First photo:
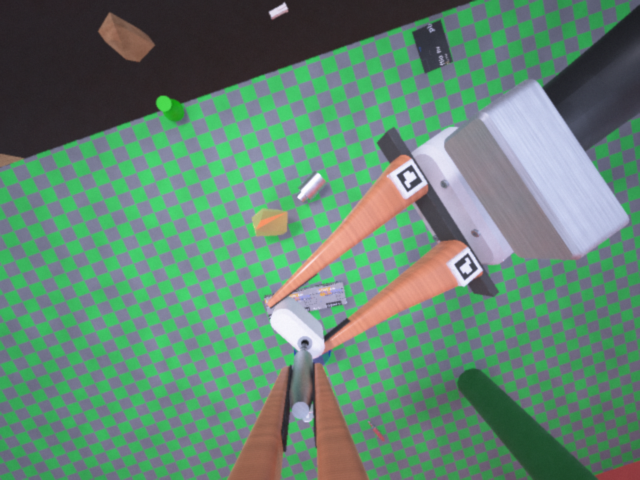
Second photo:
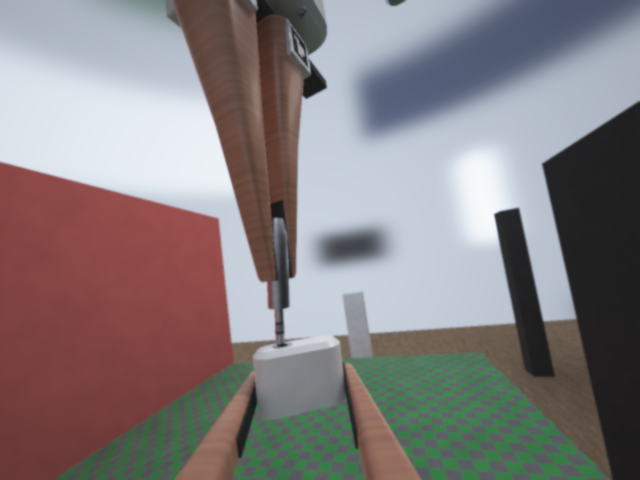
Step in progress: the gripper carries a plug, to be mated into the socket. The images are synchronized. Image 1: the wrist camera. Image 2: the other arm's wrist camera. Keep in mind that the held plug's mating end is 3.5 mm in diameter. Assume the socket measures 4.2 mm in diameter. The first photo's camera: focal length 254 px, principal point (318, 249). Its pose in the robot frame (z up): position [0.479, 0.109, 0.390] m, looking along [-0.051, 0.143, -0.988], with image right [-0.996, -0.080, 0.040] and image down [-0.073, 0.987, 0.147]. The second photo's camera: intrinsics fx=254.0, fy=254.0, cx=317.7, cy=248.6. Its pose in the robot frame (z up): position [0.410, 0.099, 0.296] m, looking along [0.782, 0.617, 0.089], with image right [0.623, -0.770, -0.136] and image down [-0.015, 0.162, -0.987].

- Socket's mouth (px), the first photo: (304, 343)
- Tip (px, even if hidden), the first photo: (304, 346)
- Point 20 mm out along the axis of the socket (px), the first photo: (304, 366)
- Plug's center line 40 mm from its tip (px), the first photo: (301, 394)
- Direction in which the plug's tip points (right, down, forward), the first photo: [-0.03, -0.04, 1.00]
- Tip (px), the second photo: (280, 344)
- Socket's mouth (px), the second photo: (282, 345)
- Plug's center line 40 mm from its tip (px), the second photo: (276, 239)
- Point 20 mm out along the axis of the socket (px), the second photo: (276, 292)
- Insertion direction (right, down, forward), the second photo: [0.12, 0.99, -0.09]
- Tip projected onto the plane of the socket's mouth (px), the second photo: (280, 344)
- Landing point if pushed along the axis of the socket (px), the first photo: (304, 346)

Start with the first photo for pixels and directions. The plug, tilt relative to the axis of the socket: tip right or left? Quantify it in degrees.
Right, 0.2°

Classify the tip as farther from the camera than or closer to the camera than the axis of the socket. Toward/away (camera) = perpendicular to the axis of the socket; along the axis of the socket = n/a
Farther

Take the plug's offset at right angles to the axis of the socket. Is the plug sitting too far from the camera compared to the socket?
Yes

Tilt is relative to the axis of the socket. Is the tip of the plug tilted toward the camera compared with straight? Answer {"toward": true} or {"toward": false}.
{"toward": false}

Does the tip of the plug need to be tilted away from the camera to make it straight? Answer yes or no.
no

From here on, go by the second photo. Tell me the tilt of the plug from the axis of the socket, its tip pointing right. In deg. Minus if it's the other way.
-3.9
